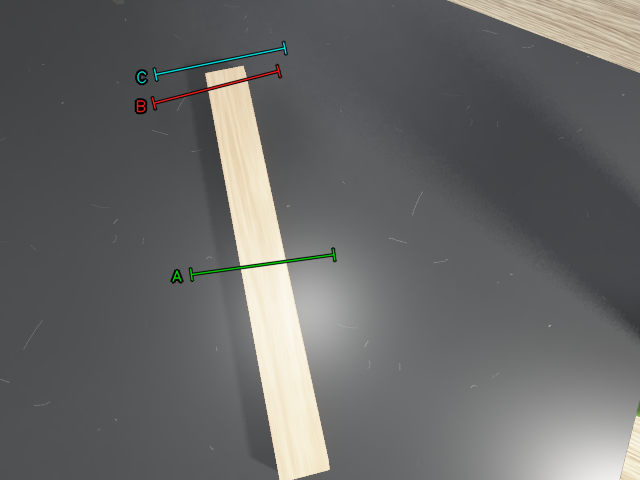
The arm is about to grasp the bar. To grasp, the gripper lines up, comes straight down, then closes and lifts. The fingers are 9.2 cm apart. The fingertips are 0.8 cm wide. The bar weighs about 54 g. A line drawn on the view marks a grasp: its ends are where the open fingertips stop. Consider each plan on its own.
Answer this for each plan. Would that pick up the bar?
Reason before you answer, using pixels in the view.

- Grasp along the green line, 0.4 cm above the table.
Open fingertips: (191, 274) and (333, 254)
Way in: clear.
The fingers overlap it by 0.9 cm from their tips.
Width at the pads: 2.7 cm
Once gripped, the pads press on it about 5° from head-on.
Weight: about 54 g
Center of mass: (260, 248), 1.1 cm horizontally from the middle of where it's gripped
The pads can hold that.
Answer: Yes

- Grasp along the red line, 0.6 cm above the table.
Open fingertips: (153, 103) and (278, 71)
Way in: clear.
The fingers overlap it by 0.6 cm from their tips.
Width at the pads: 2.7 cm
Once gripped, the pads press on it head-on.
Weight: about 54 g
Center of mass: (260, 248), 12.4 cm horizontally from the middle of where it's gripped
The pads can hold that.
Answer: Yes
